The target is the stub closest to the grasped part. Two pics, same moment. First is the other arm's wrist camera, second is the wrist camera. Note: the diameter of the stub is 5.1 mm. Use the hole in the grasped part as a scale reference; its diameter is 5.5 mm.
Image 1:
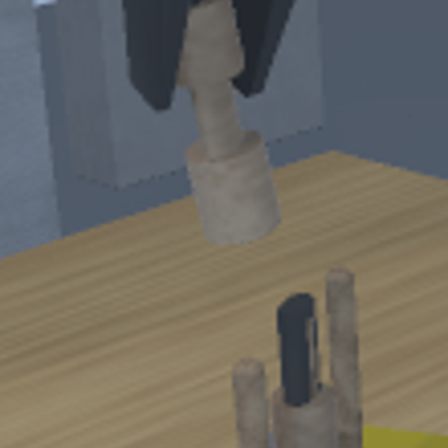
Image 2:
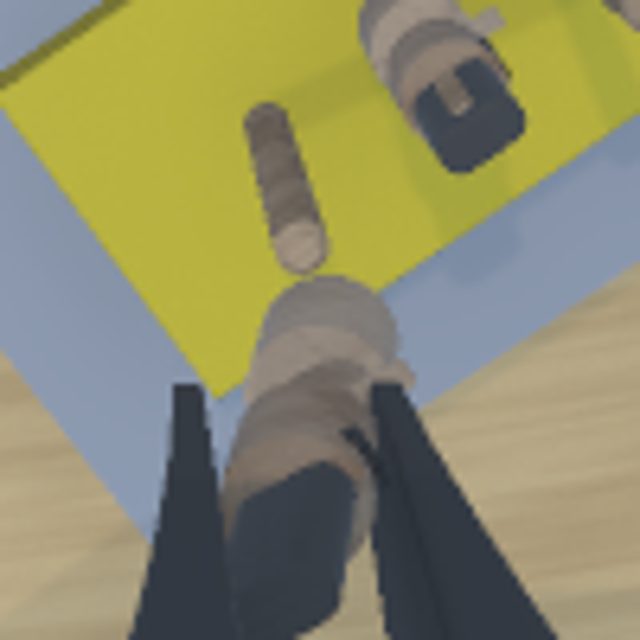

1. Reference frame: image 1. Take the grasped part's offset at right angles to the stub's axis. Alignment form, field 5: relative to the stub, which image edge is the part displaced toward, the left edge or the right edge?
Right edge
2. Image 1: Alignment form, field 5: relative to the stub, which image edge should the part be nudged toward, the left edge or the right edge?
Left edge
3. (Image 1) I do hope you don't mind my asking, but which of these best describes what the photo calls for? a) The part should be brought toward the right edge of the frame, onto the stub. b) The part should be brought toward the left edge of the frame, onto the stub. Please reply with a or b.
b
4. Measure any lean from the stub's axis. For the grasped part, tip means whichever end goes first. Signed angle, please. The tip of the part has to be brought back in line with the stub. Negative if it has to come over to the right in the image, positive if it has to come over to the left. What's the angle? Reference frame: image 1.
8°
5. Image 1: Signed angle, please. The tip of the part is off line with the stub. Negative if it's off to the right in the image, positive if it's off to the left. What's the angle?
-8°
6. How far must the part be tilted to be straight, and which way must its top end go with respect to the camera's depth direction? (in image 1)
5 degrees, top end away from the camera
